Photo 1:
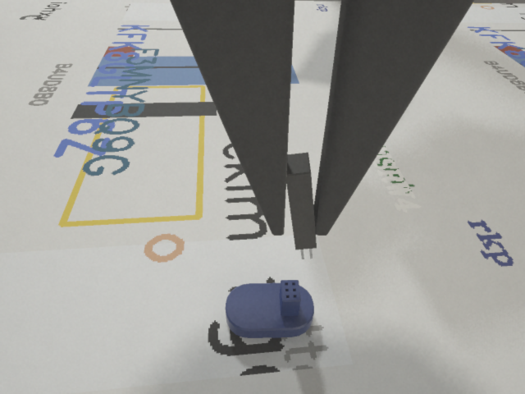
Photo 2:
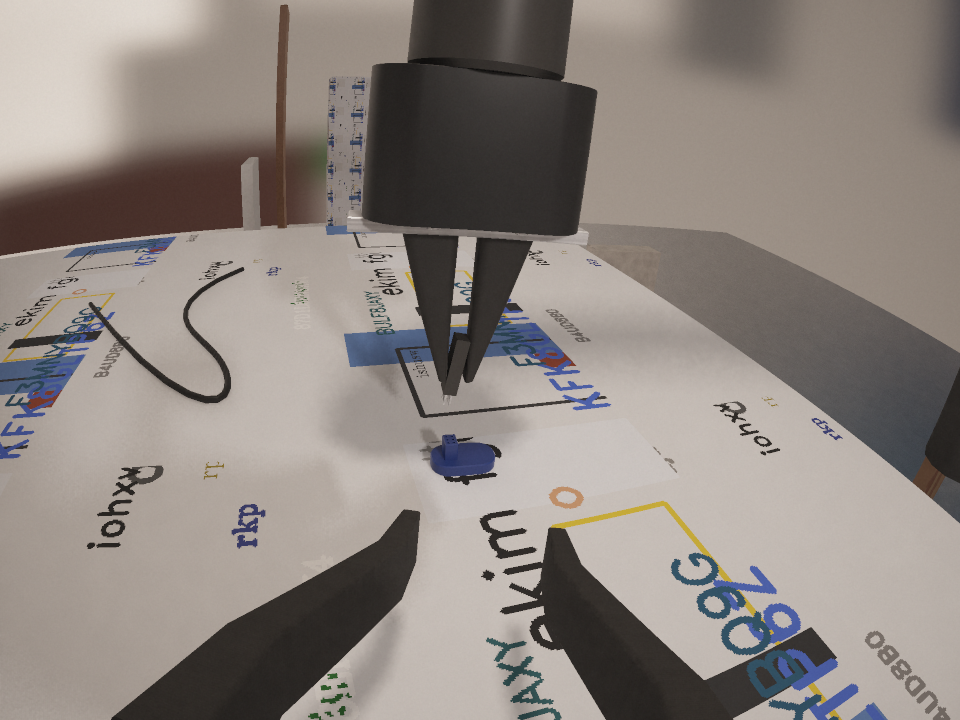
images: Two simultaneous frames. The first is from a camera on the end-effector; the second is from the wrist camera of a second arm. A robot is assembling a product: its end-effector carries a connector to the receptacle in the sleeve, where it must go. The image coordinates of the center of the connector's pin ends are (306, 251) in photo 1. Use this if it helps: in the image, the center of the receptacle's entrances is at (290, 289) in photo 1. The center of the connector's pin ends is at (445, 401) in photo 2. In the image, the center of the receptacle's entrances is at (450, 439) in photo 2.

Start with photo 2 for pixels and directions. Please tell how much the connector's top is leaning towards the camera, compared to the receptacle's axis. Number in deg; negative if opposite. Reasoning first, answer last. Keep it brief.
If it were straight, the connector would be seen about 59° from end-on
It's seen about 60° from end-on
Its top leans 60 - 59 = 1° farther from the camera, so its bottom points closer to the camera
Final answer: -1

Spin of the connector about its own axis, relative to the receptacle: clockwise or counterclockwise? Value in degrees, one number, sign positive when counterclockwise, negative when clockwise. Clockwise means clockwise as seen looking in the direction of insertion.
-2
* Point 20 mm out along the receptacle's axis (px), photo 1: (295, 252)
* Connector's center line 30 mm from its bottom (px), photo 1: (298, 174)
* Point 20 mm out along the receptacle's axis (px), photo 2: (452, 404)
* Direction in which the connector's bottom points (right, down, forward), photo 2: [-0.25, 0.87, 0.43]
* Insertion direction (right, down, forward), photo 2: [-0.08, 0.88, 0.46]
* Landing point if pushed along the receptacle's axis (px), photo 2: (443, 439)
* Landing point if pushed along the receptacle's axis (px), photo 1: (299, 290)
